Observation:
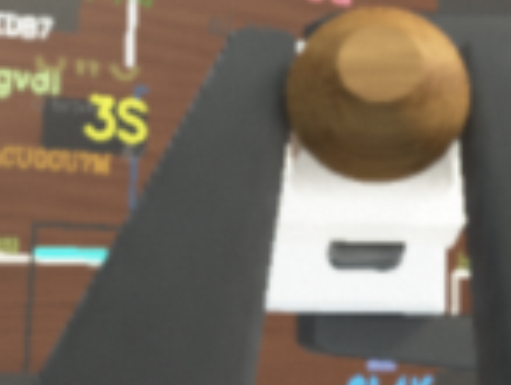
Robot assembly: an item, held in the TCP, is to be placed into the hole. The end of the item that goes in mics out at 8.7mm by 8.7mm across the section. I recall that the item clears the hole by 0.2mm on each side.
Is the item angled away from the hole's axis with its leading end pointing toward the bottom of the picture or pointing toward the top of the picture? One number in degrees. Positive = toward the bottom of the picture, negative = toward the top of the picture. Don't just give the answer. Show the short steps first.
Leading end at [366, 224]
50 mm back along its center line: [374, 135]
If it were straight, that would be at [370, 186]
The difference has a component of 50.7 px toward the top of the picture
At about 12.79 px/mm, that's 50.7 / 12.79 = 4.0 mm
Its tail end leans asin(4.0 / 50) = 5° that way, so its leading end points toward the bottom of the picture
=> +5

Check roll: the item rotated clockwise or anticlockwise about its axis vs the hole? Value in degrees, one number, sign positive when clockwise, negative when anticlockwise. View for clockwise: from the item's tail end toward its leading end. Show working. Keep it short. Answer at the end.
Across its leading end, its midline runs from [336, 224] to [396, 225]
Matched to the hole, that would run from [336, 224] to [396, 225]
So it's rolled about 0°
=> 0
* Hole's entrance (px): [365, 232]
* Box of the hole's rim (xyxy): [325, 192, 404, 272]
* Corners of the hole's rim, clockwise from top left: [327, 192], [404, 194], [403, 272], [325, 271]
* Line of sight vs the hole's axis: 3°
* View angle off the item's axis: 8°

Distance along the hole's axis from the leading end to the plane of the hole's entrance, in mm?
Unclear when looking along the axis: roughly 0 to 16 mm. A look from the side would settle it.
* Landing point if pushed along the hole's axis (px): [365, 231]
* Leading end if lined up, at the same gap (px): [366, 226]
